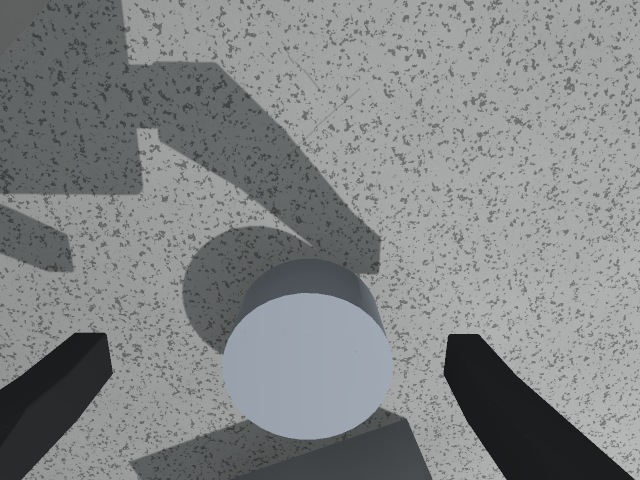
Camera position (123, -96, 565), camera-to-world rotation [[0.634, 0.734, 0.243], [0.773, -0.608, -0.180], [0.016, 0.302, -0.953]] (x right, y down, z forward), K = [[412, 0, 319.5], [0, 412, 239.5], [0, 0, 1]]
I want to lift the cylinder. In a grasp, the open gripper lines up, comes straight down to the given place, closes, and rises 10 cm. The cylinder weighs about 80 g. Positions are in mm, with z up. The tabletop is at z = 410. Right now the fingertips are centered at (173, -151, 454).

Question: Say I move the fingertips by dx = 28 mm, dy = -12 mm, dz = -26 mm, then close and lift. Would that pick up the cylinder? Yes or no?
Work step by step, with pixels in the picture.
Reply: Open fingertips: (174, 380) and (440, 380)
Their height above the table: 18 mm
Way in: clear.
The fingers overlap it by 15 mm from their tips.
Width at the pads: 56 mm
Once gripped, the pads press on it about 20° from head-on.
Weight: about 80 g
Center of mass: (308, 345), 14 mm horizontally from the middle of where it's gripped
The pads can hold that.
Answer: Yes
